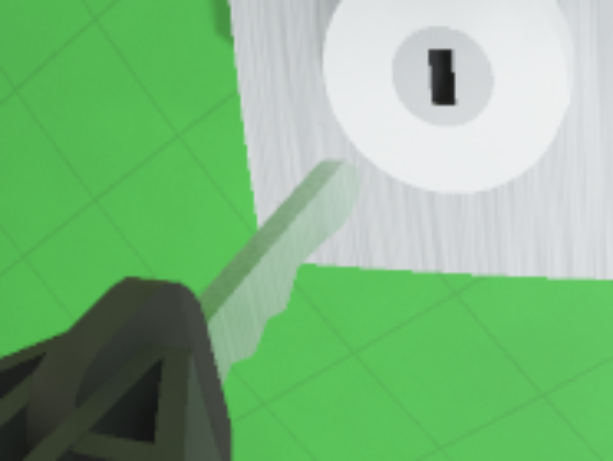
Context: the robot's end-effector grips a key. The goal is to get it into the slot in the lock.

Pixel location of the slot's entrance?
(442, 77)
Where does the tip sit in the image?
(348, 177)
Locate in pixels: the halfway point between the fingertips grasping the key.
(151, 428)
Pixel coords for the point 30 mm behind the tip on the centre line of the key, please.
(217, 338)
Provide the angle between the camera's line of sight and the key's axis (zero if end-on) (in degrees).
32°
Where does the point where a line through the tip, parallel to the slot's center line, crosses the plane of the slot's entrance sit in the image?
(412, 93)
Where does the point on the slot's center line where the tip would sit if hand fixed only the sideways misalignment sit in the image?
(383, 159)
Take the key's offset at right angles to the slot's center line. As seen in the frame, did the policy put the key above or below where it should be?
Below
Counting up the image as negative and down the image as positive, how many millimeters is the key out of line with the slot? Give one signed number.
+2.0 mm
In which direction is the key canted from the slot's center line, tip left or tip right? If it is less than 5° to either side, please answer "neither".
neither
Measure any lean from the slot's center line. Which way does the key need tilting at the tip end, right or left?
Left
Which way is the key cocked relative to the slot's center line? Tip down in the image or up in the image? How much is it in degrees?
0°
